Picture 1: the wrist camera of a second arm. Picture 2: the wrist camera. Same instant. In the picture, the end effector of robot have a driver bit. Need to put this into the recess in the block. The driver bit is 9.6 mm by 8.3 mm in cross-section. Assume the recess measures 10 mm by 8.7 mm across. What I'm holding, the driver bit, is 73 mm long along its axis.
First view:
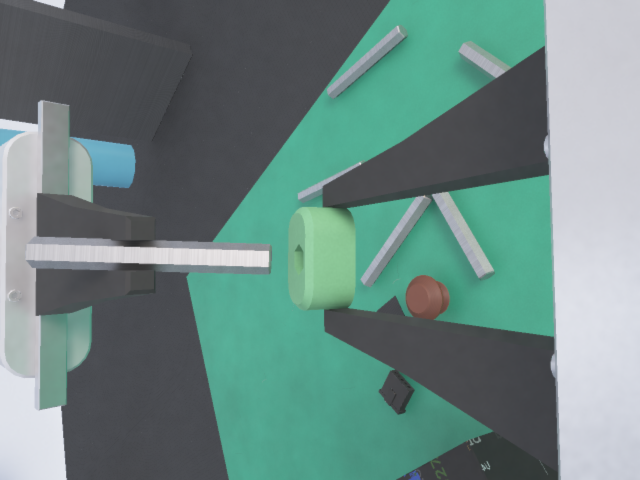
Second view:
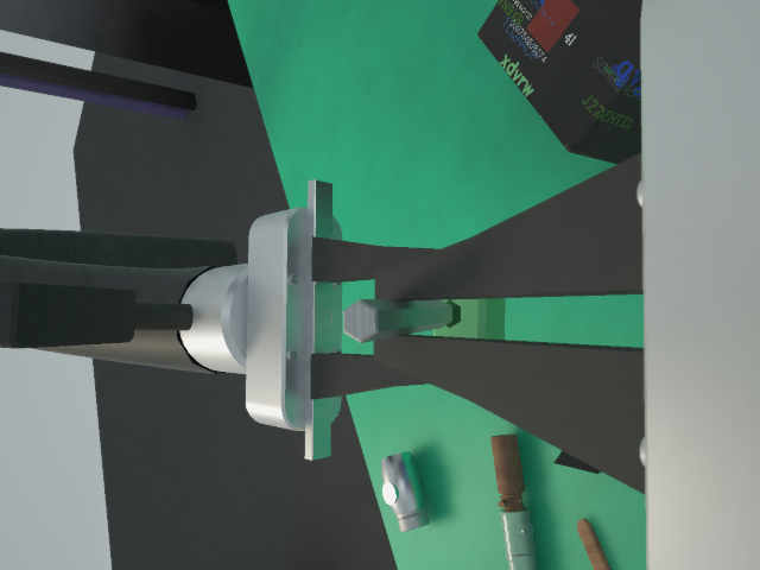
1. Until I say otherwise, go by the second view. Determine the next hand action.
Tilt the driver bit's tail end 18.4° away from the viewer, pivoting on its tip. Twist it 2.7° clockwise, as seen from its tail end. Shift the driver bit 1.6 mm away from the viewer. Then guide it straight in.
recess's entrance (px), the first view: (298, 259)
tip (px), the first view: (271, 259)
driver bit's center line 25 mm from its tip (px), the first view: (190, 256)
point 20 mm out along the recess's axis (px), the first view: (235, 260)
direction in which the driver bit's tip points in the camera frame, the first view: [1.00, 0.03, 0.06]
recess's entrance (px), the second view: (449, 313)
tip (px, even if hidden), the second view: (440, 313)
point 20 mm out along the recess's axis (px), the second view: (416, 313)
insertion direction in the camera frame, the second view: [0.61, 0.05, 0.79]
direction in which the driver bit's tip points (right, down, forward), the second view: [0.33, 0.03, 0.94]
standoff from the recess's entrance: 8.5 mm
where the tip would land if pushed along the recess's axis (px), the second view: (453, 314)
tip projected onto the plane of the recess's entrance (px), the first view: (297, 259)
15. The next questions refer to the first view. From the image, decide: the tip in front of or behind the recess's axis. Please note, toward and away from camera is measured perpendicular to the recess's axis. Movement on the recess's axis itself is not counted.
behind
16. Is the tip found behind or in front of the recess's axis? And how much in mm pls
1.6 mm behind
